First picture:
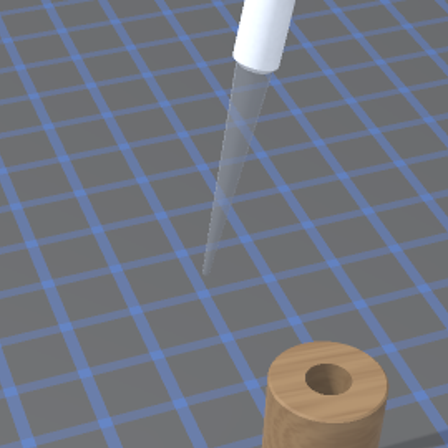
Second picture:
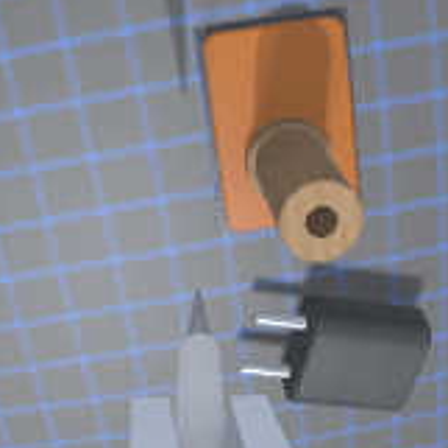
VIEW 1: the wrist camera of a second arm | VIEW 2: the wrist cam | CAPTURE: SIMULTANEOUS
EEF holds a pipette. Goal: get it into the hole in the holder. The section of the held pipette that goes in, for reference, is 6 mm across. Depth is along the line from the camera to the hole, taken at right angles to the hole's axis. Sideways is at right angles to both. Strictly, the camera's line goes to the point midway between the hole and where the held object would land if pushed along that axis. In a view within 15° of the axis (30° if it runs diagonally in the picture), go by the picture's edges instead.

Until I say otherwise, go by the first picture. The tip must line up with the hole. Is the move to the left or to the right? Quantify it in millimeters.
Right, 22.9 mm

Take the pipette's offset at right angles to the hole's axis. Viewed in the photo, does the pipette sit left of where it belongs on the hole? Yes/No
Yes

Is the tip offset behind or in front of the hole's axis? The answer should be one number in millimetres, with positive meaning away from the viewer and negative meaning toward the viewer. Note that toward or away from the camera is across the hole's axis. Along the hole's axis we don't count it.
24.5

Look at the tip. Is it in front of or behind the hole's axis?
Behind

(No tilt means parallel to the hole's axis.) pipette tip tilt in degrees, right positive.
-10

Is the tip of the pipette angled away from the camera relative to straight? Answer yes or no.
no
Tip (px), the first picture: (205, 273)
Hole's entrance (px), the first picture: (328, 379)
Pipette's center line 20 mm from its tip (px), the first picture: (228, 175)
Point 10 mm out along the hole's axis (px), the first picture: (334, 333)
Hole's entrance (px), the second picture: (321, 222)
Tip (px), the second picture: (198, 291)
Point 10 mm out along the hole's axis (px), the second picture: (331, 239)
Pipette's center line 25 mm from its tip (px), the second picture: (198, 325)
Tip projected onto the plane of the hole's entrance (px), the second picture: (197, 288)
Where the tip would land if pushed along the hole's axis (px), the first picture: (205, 279)

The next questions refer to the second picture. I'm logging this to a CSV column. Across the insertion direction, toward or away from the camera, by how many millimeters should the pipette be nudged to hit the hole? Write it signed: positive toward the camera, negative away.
5.8
